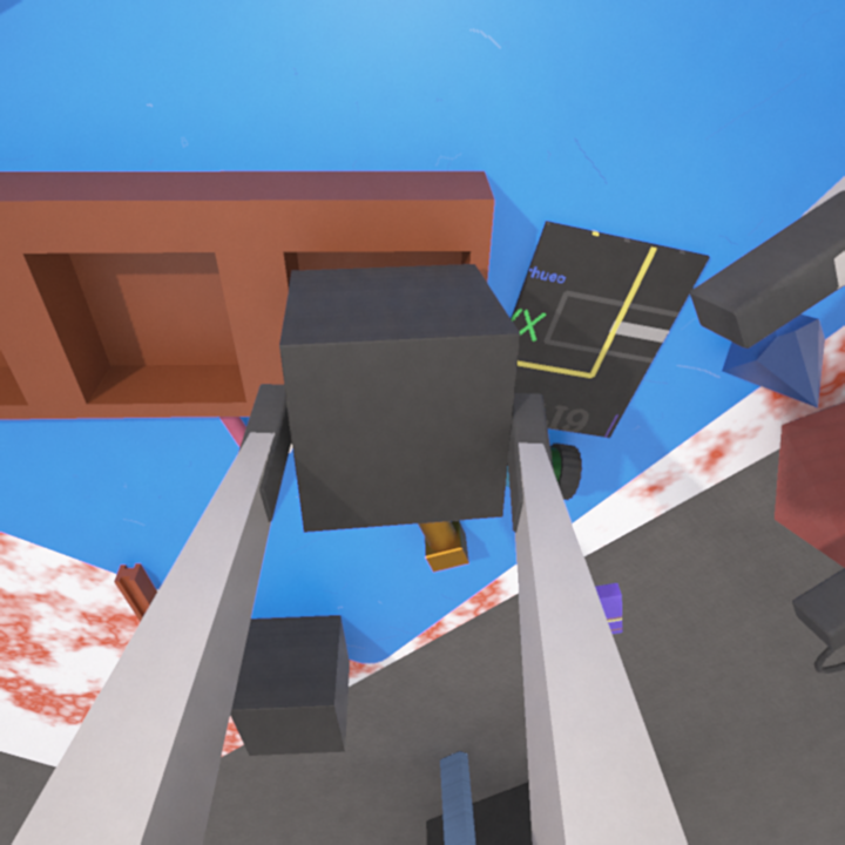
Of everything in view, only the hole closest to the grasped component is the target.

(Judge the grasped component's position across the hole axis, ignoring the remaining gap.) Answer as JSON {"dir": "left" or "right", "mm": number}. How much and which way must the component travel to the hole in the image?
{"dir": "left", "mm": 2.2}

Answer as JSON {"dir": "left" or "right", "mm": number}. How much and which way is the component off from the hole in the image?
{"dir": "right", "mm": 2.2}

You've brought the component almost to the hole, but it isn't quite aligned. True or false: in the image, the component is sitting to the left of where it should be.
False

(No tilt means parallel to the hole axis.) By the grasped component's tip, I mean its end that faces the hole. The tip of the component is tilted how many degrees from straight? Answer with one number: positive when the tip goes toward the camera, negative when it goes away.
-8°

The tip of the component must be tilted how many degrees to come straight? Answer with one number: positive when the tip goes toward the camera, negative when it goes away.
+8°

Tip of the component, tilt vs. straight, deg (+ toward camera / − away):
-8°

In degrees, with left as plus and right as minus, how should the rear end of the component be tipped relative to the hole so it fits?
+5°

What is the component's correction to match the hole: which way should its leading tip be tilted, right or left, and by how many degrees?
Right, 5 degrees
